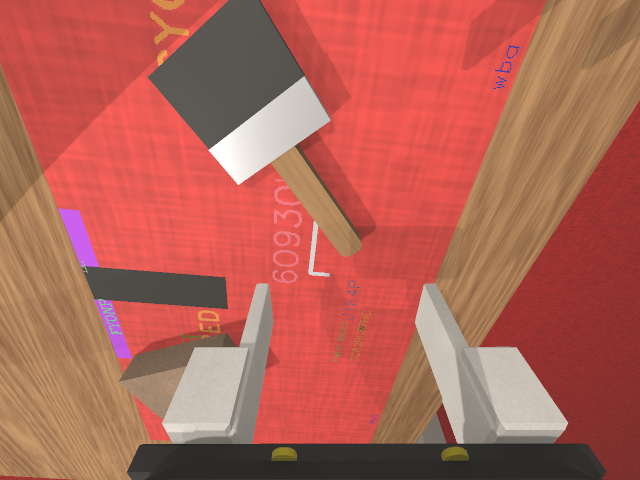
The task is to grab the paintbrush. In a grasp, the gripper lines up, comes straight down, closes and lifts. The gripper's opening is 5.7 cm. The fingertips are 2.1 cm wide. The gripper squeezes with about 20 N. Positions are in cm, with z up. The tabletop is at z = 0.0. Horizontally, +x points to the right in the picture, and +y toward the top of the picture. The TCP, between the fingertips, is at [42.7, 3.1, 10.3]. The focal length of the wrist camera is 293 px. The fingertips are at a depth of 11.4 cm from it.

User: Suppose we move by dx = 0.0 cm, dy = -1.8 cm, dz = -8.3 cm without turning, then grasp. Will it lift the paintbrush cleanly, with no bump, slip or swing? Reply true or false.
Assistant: false
